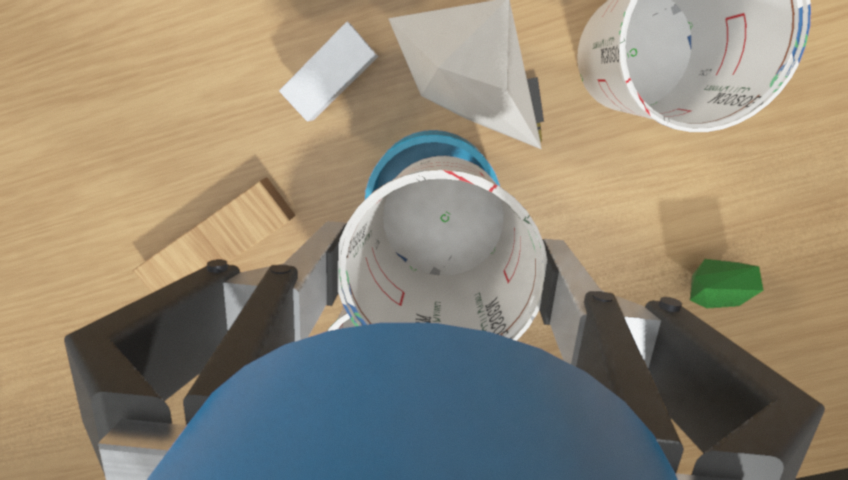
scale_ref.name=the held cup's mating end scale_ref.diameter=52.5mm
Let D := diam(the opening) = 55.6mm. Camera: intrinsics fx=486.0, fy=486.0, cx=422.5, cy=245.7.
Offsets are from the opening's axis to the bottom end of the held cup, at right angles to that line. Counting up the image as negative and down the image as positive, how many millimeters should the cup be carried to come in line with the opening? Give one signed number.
-2.8 mm
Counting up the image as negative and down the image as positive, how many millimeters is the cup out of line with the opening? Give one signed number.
+2.8 mm
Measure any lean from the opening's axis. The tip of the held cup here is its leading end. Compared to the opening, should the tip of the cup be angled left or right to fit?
Left.
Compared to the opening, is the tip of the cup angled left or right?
Right.
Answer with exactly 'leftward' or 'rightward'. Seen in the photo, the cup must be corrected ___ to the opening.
leftward
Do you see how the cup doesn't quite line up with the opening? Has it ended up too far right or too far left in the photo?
It's ended up too far right.
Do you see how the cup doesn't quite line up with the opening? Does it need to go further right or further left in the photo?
It needs to go further left.
